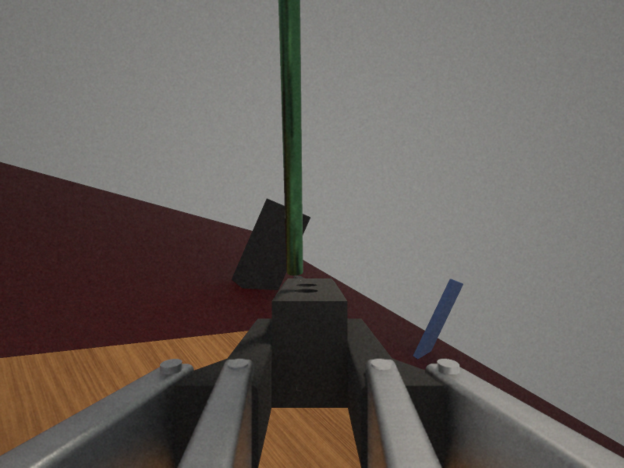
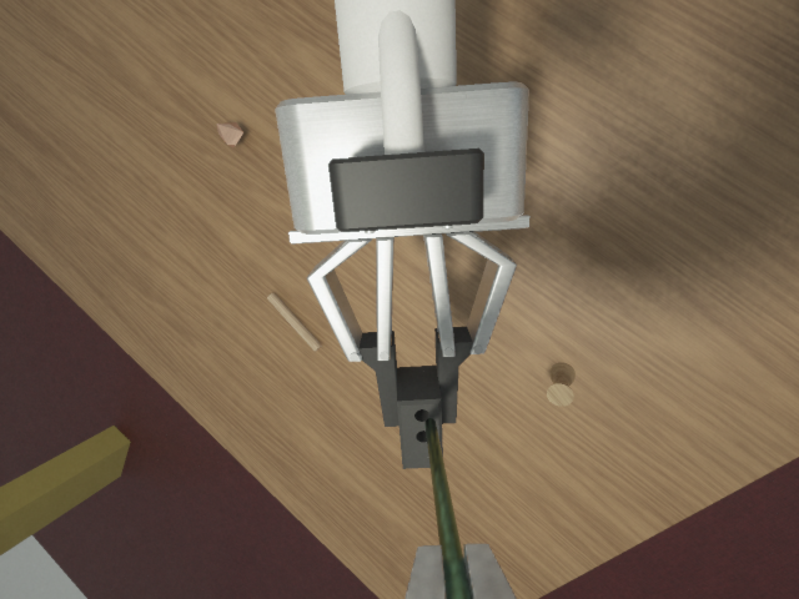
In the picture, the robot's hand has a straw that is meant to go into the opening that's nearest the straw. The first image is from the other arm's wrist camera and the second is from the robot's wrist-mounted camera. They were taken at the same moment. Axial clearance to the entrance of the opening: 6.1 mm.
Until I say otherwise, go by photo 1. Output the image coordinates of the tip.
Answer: (294, 271)
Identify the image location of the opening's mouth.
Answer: (306, 290)
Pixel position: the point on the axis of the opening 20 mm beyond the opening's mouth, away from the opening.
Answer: (306, 228)
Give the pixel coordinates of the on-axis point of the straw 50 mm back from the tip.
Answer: (291, 104)
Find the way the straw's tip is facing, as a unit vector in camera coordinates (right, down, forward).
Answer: [0.00, 0.94, 0.33]
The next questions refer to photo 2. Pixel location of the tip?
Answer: (430, 423)
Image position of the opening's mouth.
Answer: (422, 415)
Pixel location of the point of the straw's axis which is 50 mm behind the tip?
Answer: (438, 470)
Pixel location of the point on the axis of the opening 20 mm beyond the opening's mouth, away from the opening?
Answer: (424, 445)
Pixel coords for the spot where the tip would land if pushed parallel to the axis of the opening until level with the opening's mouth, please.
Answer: (429, 415)
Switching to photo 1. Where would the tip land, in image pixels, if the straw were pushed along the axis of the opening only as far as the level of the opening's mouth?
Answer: (294, 290)
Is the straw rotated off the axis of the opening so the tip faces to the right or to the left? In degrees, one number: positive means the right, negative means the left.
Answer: +1
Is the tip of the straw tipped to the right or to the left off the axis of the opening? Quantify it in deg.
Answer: Right, 1°
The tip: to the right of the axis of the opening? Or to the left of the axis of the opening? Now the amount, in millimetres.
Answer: Left, 4 mm
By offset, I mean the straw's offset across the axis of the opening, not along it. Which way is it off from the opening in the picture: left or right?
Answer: Left
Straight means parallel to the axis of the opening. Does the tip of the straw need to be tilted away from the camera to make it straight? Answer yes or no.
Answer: no
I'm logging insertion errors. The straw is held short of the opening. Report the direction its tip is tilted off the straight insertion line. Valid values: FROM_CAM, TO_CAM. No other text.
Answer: FROM_CAM
